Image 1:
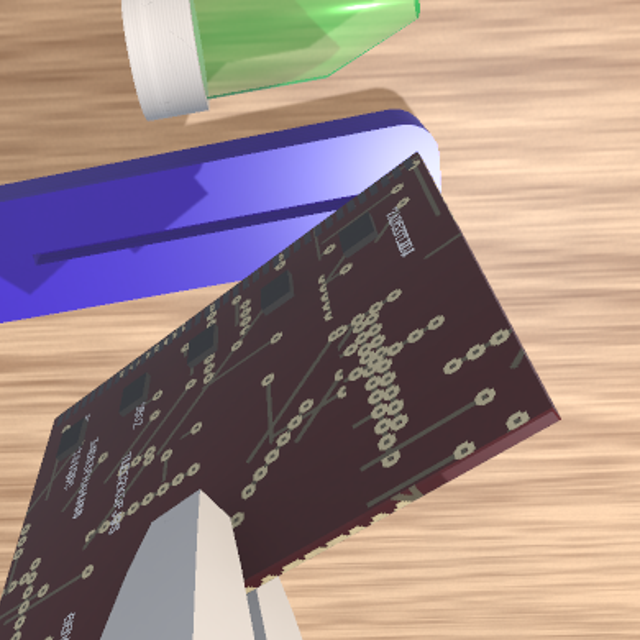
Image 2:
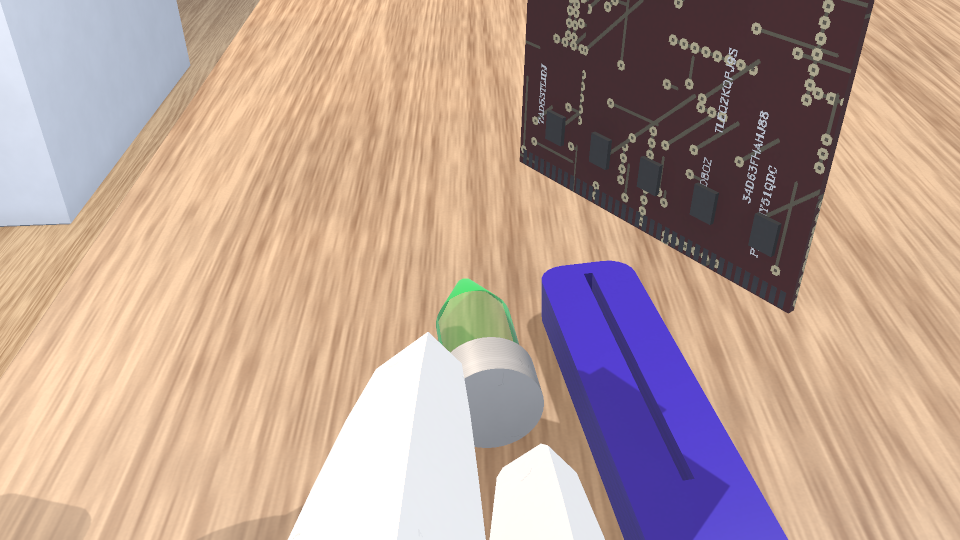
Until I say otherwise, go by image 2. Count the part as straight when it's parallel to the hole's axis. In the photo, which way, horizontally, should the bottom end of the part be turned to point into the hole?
Right
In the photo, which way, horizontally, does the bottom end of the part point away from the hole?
Left
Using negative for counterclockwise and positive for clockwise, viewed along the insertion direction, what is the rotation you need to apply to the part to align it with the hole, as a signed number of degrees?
+29°
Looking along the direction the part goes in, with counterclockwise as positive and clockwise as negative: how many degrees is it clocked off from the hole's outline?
29°
